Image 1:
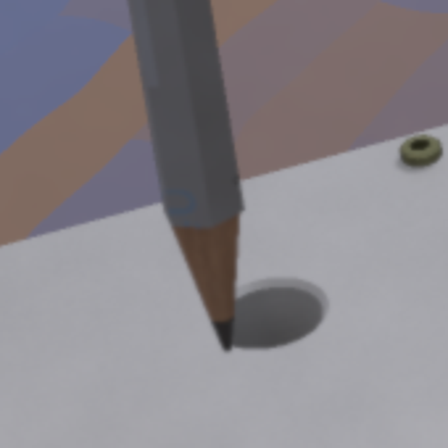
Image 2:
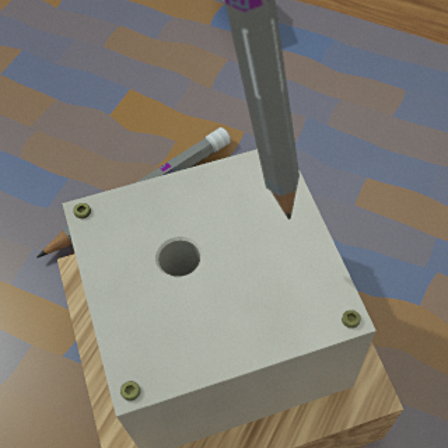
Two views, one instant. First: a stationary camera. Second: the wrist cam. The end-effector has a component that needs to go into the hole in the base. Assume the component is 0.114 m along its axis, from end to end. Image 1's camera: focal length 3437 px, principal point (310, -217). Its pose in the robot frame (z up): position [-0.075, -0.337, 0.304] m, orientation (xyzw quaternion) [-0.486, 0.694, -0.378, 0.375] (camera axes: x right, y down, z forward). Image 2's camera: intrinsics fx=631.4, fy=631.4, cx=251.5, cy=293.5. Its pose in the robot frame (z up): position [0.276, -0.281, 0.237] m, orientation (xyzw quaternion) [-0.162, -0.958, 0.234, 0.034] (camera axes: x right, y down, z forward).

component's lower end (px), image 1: (227, 350)
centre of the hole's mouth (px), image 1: (268, 312)
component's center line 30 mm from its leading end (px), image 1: (185, 98)
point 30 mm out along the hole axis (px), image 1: (227, 100)
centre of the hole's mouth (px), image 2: (179, 256)
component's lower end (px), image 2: (289, 218)
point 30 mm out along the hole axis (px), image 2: (166, 199)
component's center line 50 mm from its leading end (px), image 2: (265, 87)
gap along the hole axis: 18.6 mm
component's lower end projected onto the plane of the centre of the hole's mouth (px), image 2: (286, 252)
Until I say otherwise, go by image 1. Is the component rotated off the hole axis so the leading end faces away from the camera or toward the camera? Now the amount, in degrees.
toward, 8 deg
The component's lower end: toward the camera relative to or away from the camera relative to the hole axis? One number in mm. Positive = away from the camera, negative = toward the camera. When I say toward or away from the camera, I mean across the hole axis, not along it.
-32.8
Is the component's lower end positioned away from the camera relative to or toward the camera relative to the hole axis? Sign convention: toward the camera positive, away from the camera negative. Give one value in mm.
32.8
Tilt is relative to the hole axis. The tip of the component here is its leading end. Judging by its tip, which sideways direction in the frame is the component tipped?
Left
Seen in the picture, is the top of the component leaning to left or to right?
right
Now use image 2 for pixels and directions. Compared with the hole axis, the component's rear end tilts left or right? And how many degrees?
left, 8 deg
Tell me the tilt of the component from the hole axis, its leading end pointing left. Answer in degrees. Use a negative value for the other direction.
-8
